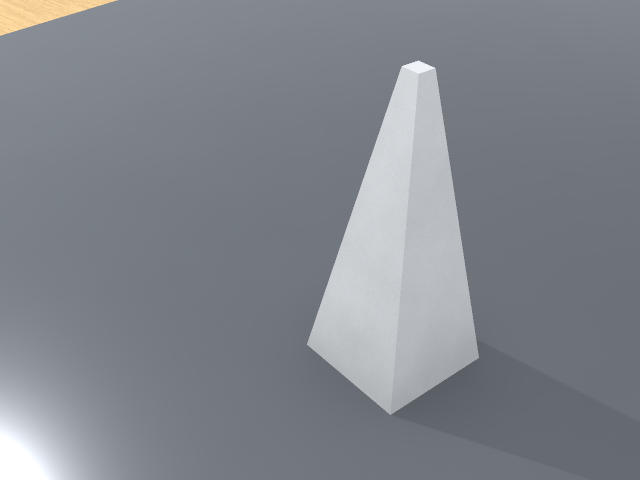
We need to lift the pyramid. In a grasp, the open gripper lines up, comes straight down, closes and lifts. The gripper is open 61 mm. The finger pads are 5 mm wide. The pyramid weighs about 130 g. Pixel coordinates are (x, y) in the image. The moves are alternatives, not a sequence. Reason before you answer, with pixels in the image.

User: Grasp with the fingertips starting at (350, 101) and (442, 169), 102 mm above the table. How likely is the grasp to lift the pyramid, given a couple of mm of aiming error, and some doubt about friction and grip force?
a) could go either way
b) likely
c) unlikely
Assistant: Way in: clear.
The fingers overlap it by 29 mm from their tips.
Width at the pads: 19 mm
Once gripped, the pads press on it about 15° from head-on.
Weight: about 130 g
Center of mass: (398, 281), 2 mm horizontally from the middle of where it's gripped
The pads can hold that.
Answer: b

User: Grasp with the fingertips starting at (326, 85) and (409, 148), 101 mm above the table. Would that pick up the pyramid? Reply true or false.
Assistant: Way in: a finger hits the pyramid at (429, 71).
Answer: false

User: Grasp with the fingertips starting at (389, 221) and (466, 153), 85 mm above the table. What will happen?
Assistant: Way in: clear.
The fingers overlap it by 46 mm from their tips.
Width at the pads: 25 mm
Once gripped, the pads press on it about 15° from head-on.
Weight: about 130 g
Center of mass: (398, 281), 7 mm horizontally from the middle of where it's gripped
The pads can hold that.
Answer: It's held firmly, and lifts cleanly.

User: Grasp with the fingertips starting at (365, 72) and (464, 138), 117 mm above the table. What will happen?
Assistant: Way in: clear.
The fingers overlap it by 14 mm from their tips.
Width at the pads: 13 mm
Once gripped, the pads press on it about 10° from head-on.
Weight: about 130 g
Center of mass: (398, 281), 1 mm horizontally from the middle of where it's gripped
The pads can hold that.
Answer: It's held firmly, and lifts cleanly.

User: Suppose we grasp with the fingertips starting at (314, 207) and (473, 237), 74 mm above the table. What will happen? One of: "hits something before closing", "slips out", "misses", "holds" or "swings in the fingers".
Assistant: Way in: clear.
The fingers overlap it by 38 mm from their tips.
They meet a corner or a slope.
That's too steep for friction to hold.
Answer: slips out

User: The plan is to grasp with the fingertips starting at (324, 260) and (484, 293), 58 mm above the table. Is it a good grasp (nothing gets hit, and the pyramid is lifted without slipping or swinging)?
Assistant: Way in: clear.
The fingers overlap it by 16 mm from their tips.
They meet a corner or a slope.
That's too steep for friction to hold.
Answer: No

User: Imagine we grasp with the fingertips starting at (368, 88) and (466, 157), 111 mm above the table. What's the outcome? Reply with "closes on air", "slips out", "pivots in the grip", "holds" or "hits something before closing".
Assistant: Way in: clear.
The fingers overlap it by 20 mm from their tips.
Width at the pads: 15 mm
Once gripped, the pads press on it about 15° from head-on.
Weight: about 130 g
Center of mass: (398, 281), 1 mm horizontally from the middle of where it's gripped
The pads can hold that.
Answer: holds
